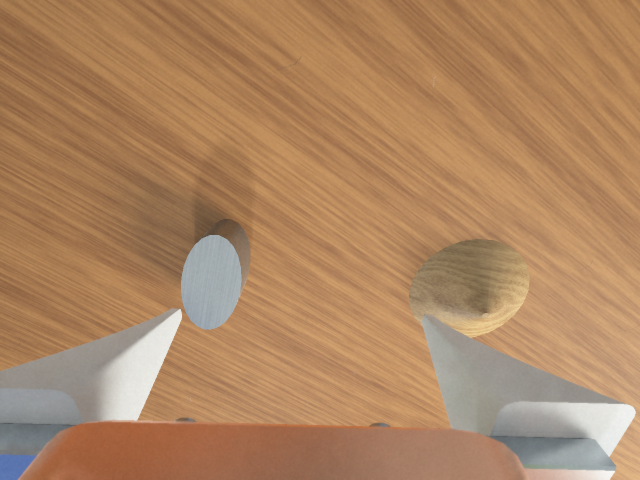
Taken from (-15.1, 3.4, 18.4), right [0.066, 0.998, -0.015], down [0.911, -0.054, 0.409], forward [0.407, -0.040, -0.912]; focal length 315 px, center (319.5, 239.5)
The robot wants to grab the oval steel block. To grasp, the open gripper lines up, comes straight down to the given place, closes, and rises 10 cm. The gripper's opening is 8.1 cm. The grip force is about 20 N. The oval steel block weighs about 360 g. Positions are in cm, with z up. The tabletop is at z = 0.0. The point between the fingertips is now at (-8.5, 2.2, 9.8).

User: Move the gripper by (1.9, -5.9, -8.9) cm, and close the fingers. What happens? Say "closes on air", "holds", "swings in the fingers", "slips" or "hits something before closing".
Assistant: holds

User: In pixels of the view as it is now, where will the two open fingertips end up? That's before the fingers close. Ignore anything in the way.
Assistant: (155, 254) and (284, 257)

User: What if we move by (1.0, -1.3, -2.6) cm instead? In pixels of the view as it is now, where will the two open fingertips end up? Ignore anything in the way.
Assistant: (181, 295) and (371, 299)
